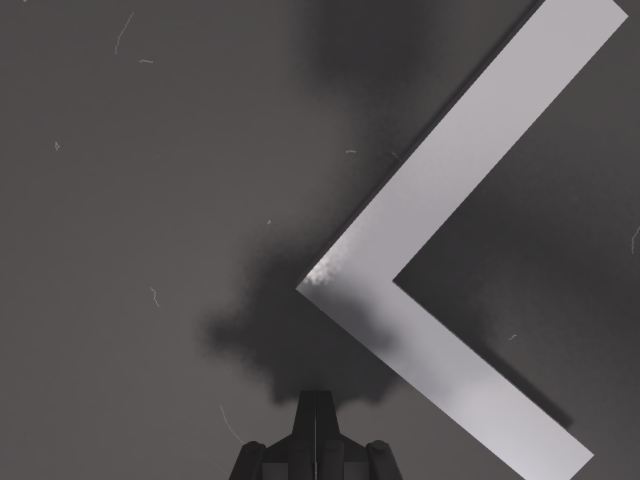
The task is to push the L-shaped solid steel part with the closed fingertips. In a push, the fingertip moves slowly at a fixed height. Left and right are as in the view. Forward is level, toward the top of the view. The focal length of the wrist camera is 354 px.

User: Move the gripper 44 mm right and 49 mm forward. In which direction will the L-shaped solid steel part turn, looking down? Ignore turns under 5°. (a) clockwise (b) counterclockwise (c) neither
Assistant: c
